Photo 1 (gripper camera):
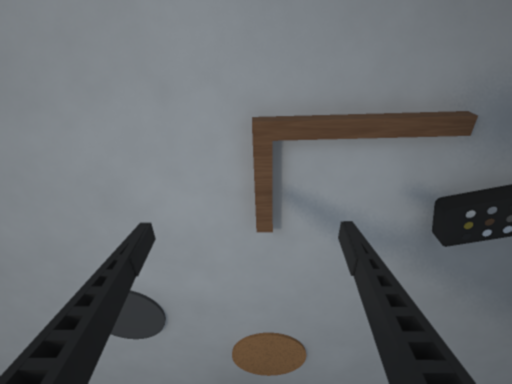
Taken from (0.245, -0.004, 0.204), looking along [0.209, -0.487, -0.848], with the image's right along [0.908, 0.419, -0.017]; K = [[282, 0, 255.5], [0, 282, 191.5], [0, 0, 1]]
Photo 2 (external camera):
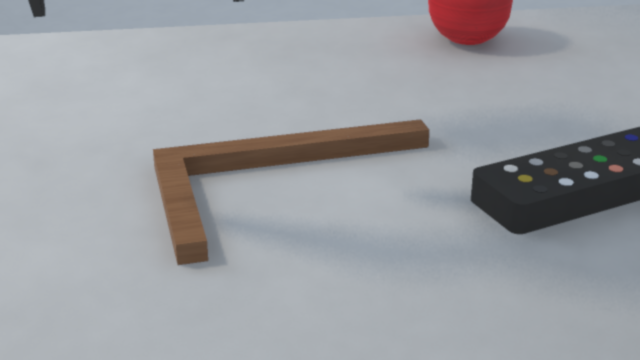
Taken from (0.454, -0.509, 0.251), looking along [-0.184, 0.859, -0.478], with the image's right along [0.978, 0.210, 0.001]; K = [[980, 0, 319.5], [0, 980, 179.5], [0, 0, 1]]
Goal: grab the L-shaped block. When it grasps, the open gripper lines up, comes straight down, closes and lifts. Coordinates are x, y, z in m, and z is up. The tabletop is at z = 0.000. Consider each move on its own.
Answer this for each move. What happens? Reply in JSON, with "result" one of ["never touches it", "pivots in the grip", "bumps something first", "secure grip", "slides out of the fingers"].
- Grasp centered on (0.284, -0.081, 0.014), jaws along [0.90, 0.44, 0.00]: {"result": "never touches it"}
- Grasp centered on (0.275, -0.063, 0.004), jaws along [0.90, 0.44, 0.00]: {"result": "bumps something first"}
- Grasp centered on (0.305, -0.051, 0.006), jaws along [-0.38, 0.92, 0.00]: {"result": "secure grip"}
